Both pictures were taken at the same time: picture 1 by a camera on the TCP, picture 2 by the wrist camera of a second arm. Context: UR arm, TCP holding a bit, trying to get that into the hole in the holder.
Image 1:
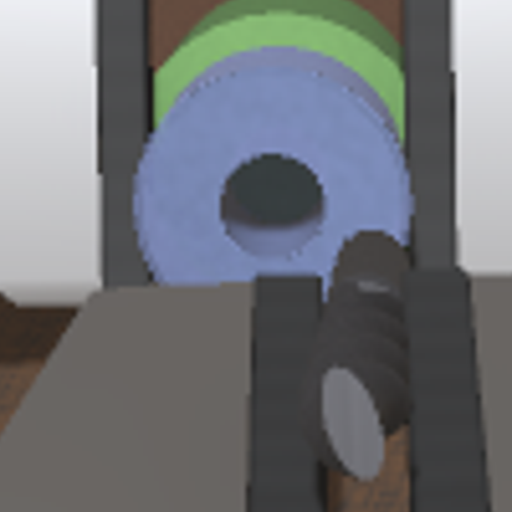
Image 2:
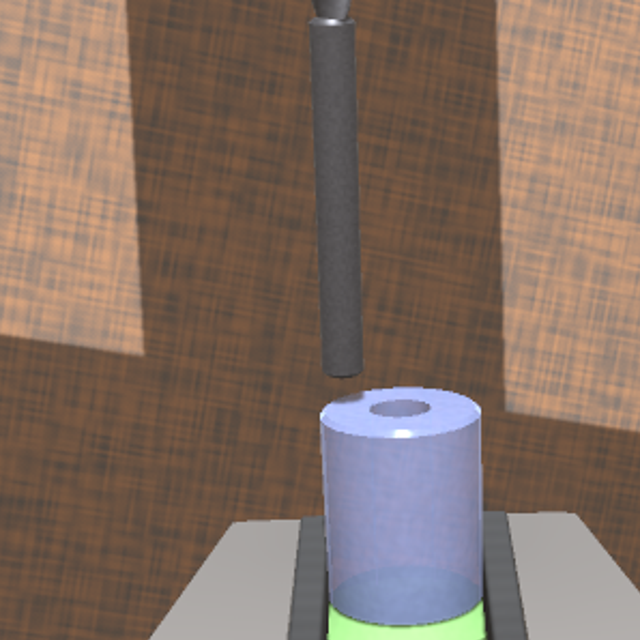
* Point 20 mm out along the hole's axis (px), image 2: [392, 142]
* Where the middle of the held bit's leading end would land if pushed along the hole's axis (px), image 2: [344, 401]
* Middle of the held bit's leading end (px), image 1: [372, 266]
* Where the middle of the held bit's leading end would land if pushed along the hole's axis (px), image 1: [371, 259]
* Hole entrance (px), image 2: [400, 408]
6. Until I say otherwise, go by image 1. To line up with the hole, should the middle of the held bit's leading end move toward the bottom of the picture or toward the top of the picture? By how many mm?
Up, 2.4 mm
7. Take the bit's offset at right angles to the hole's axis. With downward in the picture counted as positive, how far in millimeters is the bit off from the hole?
+2.4 mm
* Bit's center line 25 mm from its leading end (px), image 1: [365, 315]
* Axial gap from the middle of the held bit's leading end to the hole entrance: 2.3 mm
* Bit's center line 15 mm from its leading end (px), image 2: [336, 180]
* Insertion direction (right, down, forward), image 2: [0.04, 0.93, 0.38]
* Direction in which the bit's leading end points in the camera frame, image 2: [0.02, 0.91, 0.42]
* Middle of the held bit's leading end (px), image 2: [342, 373]
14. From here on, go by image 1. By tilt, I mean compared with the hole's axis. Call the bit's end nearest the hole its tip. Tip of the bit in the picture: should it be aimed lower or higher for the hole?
higher
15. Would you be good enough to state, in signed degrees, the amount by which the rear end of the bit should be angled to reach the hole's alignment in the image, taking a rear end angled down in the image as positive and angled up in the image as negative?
+3°
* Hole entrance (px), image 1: [272, 206]
